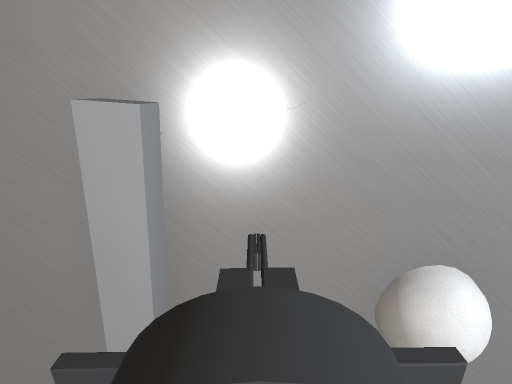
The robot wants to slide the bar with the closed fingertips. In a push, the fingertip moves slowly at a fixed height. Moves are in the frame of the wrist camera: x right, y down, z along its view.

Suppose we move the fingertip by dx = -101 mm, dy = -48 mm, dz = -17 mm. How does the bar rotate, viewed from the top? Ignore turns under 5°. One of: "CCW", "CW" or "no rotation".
CCW

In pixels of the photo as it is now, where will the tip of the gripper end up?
[54, 151]

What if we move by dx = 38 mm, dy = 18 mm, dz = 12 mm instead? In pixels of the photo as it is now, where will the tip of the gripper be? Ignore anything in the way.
[320, 267]
